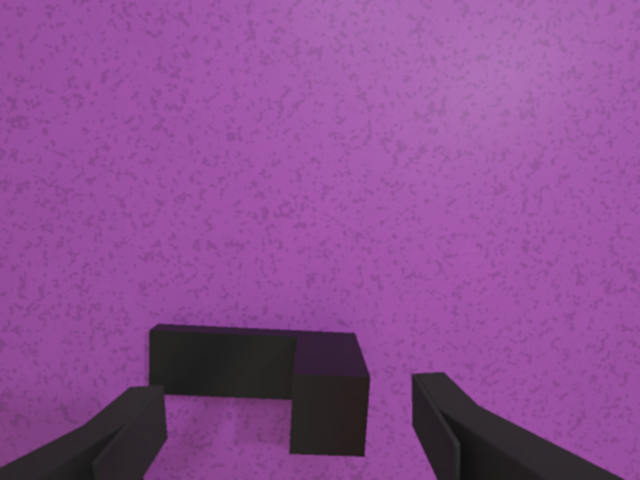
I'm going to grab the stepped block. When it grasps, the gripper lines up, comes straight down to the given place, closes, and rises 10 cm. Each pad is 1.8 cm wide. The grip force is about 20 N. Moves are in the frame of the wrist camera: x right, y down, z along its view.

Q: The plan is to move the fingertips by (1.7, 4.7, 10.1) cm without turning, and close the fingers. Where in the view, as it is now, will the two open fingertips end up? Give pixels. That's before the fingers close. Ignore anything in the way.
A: (267, 401) and (393, 395)

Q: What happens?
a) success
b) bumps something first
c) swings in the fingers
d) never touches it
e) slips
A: a

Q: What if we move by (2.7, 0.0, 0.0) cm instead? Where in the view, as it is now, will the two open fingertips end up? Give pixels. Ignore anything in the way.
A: (248, 411) and (492, 399)

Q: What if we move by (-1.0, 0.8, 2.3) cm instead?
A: (167, 402) and (369, 392)
